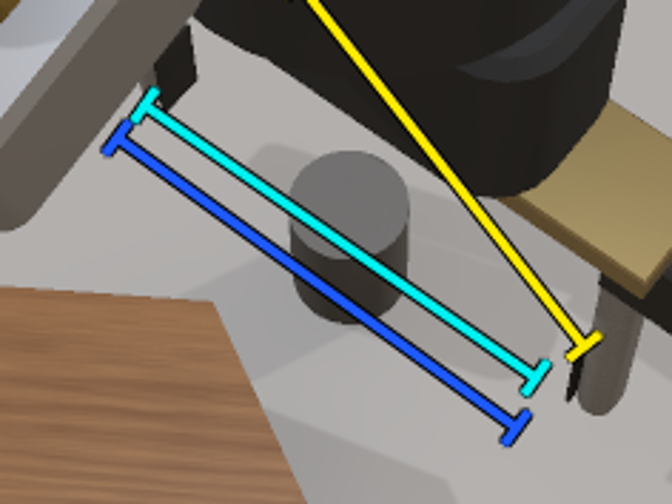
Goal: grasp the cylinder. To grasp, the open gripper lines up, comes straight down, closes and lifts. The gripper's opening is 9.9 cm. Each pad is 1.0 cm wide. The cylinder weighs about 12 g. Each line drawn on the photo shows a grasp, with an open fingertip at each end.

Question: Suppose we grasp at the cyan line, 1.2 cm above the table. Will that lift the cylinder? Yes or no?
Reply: Yes
